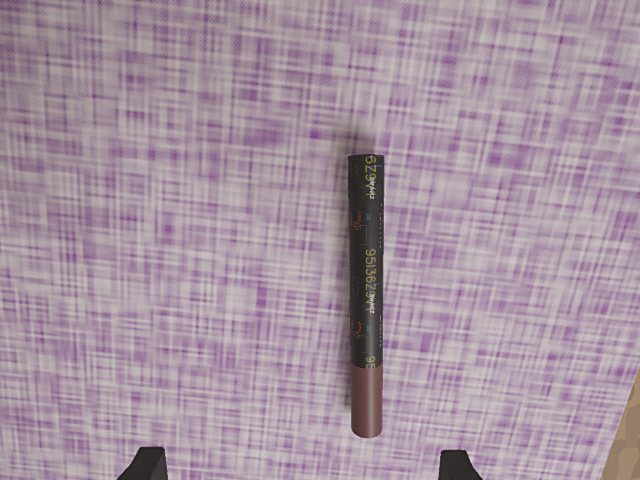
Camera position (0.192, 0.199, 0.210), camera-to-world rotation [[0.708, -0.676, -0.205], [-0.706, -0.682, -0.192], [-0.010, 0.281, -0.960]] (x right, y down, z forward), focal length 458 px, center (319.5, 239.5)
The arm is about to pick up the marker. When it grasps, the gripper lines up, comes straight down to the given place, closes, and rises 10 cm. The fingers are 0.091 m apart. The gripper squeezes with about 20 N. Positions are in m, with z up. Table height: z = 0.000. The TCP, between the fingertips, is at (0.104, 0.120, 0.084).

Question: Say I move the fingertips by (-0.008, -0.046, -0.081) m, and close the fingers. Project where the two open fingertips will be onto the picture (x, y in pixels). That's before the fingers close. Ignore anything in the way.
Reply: (275, 413) and (447, 414)

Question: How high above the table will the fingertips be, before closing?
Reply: 0.003 m

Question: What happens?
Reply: It's held firmly, and lifts cleanly.

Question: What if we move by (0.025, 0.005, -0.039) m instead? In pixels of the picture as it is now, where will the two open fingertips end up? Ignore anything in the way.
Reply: (229, 352) and (454, 354)

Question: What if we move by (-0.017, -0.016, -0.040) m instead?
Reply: (201, 444) and (411, 446)
